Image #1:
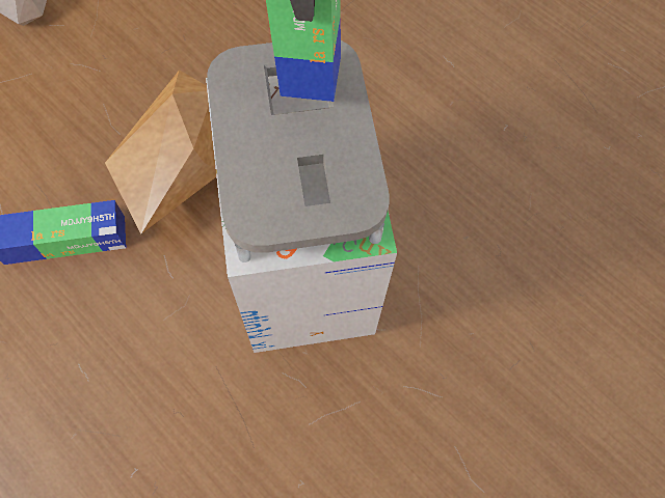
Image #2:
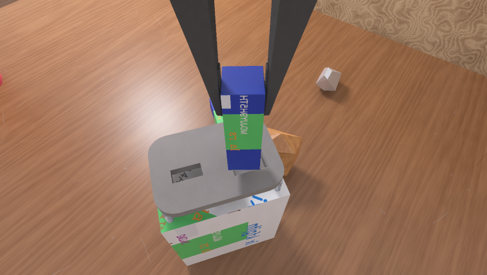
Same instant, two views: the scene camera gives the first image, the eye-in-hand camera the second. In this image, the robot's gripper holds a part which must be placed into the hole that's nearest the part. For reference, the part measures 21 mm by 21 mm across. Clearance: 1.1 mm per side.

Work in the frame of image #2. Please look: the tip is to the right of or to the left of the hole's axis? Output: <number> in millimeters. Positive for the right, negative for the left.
-2
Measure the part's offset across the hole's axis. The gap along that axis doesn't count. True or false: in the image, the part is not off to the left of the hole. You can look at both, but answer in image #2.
False
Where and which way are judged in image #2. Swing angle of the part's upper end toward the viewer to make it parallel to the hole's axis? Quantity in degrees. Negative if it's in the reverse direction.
2
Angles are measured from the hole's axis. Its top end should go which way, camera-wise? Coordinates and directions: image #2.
Toward the camera.
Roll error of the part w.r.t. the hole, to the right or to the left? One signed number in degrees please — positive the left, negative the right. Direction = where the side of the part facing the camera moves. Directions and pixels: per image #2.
17
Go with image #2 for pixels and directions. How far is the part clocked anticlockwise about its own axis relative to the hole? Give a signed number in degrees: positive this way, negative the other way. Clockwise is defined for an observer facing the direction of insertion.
-17
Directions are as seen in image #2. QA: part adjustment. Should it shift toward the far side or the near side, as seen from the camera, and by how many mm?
Far side, 6 mm
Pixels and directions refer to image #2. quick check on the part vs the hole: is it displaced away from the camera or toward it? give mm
toward the camera, 6 mm
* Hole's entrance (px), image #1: (298, 85)
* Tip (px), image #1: (310, 76)
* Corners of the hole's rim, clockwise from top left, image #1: (266, 66), (321, 59), (330, 105), (273, 112)
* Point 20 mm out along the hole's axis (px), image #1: (296, 53)
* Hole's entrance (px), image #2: (246, 157)
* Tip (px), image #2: (243, 156)
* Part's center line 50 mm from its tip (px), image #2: (243, 106)
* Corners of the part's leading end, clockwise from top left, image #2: (228, 144), (258, 144), (259, 169), (228, 170)
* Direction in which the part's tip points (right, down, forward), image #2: [0.01, 0.60, 0.80]
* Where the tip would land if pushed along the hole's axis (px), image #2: (243, 163)
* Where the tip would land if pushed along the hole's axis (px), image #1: (311, 92)
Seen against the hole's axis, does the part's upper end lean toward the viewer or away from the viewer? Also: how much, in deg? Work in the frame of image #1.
Toward, 1°
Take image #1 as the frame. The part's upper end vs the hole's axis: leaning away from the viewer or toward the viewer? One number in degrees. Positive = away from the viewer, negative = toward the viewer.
-1
